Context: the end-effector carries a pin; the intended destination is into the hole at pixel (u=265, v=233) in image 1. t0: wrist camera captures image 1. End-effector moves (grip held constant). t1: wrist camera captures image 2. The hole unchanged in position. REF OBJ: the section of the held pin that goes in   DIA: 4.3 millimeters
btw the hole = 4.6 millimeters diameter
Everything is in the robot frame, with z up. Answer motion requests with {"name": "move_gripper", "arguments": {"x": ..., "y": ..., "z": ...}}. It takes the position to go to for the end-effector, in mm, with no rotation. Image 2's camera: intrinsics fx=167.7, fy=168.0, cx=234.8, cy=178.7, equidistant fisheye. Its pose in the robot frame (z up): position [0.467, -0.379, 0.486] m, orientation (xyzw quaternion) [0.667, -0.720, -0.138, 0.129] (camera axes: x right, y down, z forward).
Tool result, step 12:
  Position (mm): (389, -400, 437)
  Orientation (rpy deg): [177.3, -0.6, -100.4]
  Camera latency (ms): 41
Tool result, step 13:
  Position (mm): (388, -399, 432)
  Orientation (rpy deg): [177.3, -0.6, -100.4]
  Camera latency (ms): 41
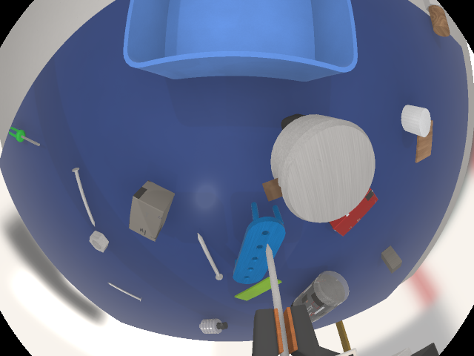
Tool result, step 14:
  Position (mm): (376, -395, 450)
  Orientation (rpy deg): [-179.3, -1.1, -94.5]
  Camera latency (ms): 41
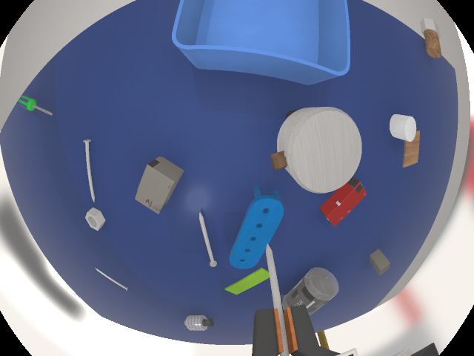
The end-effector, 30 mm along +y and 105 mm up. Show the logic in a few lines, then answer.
Now at (376, -395, 450)
Move by (0, 30, 105)
x: 376 + 0 = 376
y: -395 + 30 = -365
z: 450 + 105 = 555
So: {"name": "move_gripper", "arguments": {"x": 376, "y": -365, "z": 555}}

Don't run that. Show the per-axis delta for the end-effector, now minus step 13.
(-12, 4, 18)
